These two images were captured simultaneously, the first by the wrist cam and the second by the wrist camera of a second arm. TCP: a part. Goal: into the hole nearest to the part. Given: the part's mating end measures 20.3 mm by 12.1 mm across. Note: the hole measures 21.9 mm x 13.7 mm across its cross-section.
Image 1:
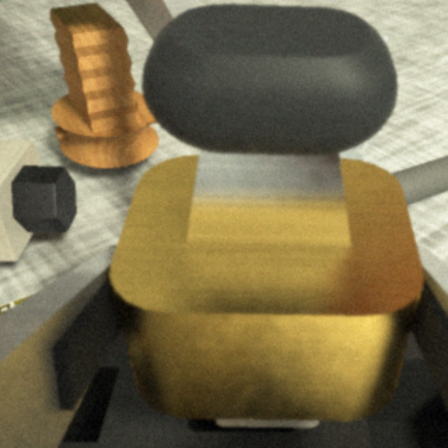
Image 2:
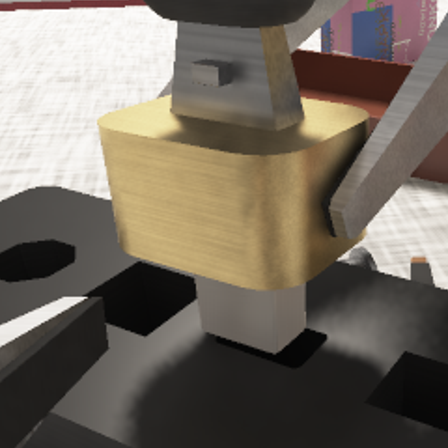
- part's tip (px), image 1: (267, 402)
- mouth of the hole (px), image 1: (245, 403)
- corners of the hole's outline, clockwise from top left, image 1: (195, 376), (297, 377), (298, 432), (187, 431)
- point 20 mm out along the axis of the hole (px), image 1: (241, 335)
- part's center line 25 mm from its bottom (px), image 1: (268, 319)
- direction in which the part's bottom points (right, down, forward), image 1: [-0.03, 0.74, 0.67]
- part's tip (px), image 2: (254, 329)
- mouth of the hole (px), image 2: (271, 338)
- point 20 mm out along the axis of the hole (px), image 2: (264, 258)
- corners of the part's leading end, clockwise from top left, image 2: (202, 330), (234, 307), (305, 329), (275, 354)
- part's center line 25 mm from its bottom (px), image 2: (245, 224)
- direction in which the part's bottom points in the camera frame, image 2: [-0.02, 0.86, 0.51]
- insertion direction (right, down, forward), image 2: [-0.01, 0.83, 0.56]
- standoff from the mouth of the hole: 0.6 mm
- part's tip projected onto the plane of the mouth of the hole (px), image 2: (254, 332)
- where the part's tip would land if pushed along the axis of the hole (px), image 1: (267, 404)
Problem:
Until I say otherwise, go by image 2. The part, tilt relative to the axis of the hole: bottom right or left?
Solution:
left
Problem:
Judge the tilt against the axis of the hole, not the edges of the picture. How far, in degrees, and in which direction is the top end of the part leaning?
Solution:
2° to the right
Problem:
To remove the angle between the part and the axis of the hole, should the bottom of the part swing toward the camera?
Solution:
no
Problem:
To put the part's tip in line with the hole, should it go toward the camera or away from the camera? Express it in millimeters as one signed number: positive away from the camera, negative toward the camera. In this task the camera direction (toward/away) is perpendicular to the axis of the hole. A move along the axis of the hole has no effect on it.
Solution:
-3.0
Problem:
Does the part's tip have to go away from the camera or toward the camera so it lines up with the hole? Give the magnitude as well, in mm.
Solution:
toward, 3.0 mm
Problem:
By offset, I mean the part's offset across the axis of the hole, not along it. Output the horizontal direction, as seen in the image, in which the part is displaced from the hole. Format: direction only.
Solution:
left
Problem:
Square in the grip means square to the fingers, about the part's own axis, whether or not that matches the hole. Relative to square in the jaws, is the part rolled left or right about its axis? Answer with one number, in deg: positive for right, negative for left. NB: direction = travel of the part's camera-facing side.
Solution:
0
